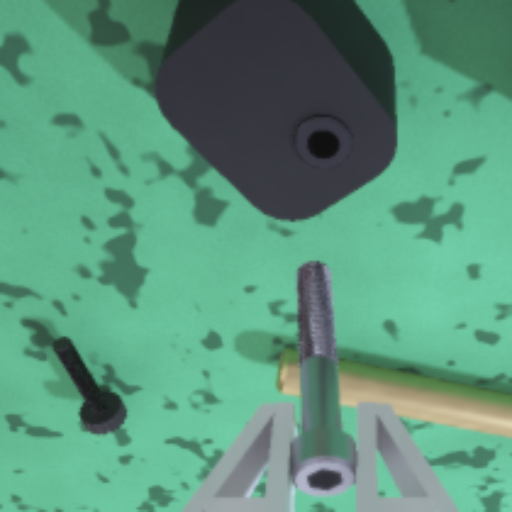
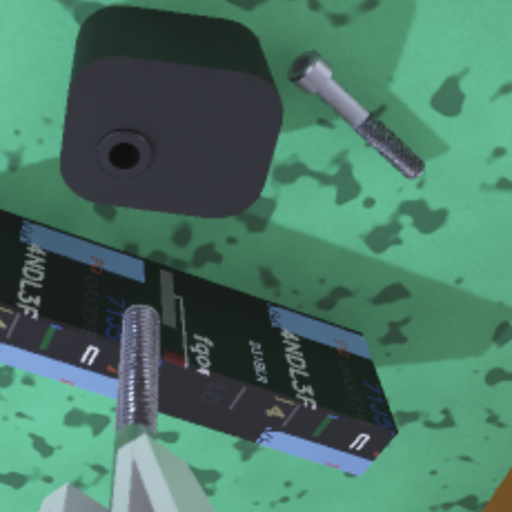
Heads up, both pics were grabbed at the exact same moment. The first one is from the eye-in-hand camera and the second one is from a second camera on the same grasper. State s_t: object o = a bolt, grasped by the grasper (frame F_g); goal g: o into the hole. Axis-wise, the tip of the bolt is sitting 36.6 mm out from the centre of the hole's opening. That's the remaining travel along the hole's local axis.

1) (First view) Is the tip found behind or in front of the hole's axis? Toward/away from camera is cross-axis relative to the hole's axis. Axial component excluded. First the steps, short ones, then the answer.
The first view: tip at [313, 273], hole at [323, 144]
The second view: tip at [141, 316], hole at [124, 156]
Let g be the gap along the axis, d the offset away from the first view's camera, and s the offset to the right in the first view
s ≈ -0.4 mm
In the first view it looks 17.0 mm out along the axis: 0.55 g + 0.84 d = 17.0
In the second view it looks 21.6 mm out along the axis: 0.53 g - 0.64 d + 0.55 s = 21.6
Solving: g = 36.6 mm, d = -3.8 mm
Final answer: In front
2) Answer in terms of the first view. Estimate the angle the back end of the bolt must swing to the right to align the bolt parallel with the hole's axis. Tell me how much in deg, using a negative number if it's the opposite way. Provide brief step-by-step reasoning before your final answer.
Tip at [313, 273]
30 mm back along its center line: [322, 443]
If it were straight, that would be at [303, 444]
The difference has a component of 19.1 px to the right
At about 8.5 px/mm, that's 19.1 / 8.5 = 2.2 mm
Its back end leans asin(2.2 / 30) = 4° that way, so its tip points to the left
Final answer: -4
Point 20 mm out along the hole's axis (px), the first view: [319, 219]
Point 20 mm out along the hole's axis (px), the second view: [123, 226]
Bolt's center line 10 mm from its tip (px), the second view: [138, 378]
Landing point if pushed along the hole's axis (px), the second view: [138, 167]
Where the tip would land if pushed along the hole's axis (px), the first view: [321, 125]
